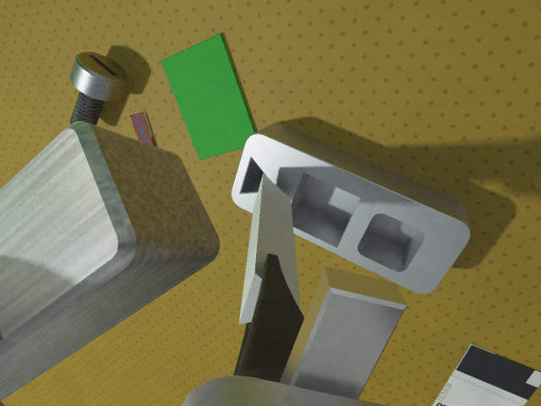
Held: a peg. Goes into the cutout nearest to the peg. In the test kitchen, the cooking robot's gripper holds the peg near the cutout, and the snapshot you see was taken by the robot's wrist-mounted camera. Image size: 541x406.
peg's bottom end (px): (269, 193)
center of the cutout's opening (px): (256, 180)
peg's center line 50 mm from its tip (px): (267, 228)
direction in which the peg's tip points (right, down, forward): [0.01, -0.40, 0.91]
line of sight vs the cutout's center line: 30.0°
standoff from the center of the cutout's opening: 9.0 mm
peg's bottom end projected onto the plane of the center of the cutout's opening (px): (273, 188)

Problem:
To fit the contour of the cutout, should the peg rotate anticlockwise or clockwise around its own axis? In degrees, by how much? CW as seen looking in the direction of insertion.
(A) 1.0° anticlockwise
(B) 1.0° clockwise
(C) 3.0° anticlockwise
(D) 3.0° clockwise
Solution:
D

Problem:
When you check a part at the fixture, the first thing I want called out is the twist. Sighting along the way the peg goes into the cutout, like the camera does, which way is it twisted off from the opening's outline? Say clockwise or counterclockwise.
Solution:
counterclockwise

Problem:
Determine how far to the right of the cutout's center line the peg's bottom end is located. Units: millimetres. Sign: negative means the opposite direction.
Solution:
13.0

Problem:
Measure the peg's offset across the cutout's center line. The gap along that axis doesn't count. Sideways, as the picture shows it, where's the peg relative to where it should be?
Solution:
Too far right

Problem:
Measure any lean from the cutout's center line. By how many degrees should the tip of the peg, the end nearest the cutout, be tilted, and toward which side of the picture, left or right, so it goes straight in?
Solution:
19.9° to the right

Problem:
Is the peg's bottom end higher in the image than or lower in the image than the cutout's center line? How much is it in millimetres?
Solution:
lower, 4.2 mm

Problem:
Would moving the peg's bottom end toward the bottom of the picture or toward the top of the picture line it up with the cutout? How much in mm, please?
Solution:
up, 4.2 mm
